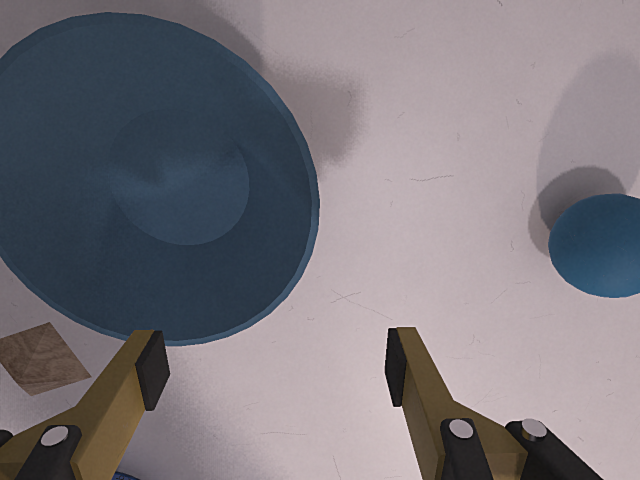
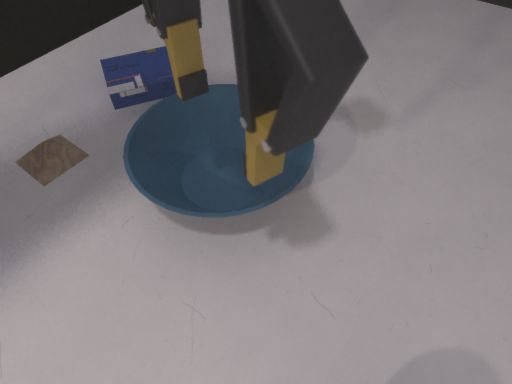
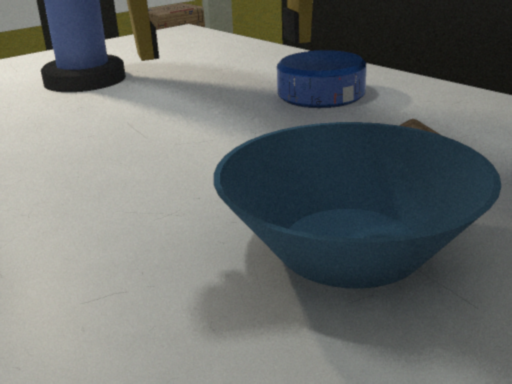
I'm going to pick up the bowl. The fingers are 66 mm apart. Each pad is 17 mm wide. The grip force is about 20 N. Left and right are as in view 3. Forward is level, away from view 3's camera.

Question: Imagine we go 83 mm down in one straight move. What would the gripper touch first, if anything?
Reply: Nothing
